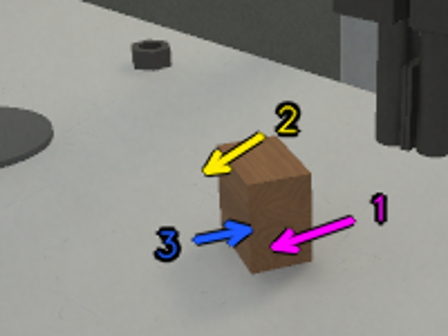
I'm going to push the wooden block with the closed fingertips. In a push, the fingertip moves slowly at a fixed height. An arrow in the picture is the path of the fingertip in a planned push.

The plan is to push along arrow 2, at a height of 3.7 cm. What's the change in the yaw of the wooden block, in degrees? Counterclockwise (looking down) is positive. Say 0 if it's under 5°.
31
